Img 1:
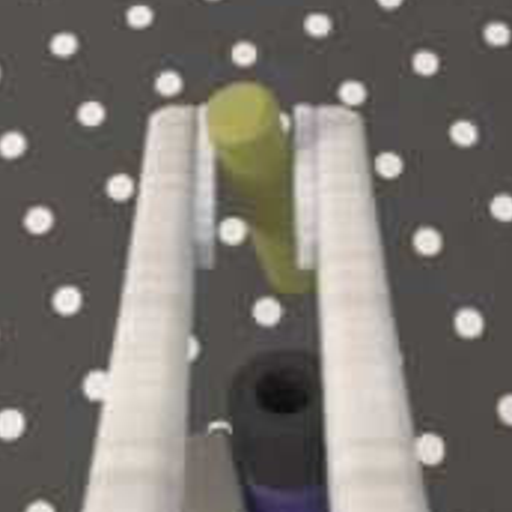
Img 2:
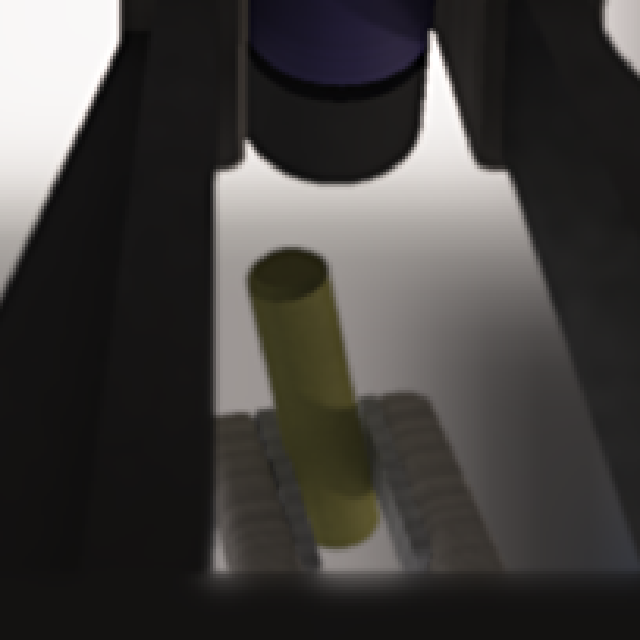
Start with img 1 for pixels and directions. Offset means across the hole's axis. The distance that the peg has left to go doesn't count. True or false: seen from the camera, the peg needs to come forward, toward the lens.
True

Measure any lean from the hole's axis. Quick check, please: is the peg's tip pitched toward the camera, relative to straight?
No

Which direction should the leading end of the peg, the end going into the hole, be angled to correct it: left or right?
left

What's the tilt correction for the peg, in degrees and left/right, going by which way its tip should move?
8.3° left

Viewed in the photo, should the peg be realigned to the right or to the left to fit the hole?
Left

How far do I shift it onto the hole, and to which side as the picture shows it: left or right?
3 mm to the left

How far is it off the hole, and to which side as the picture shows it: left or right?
3 mm to the right
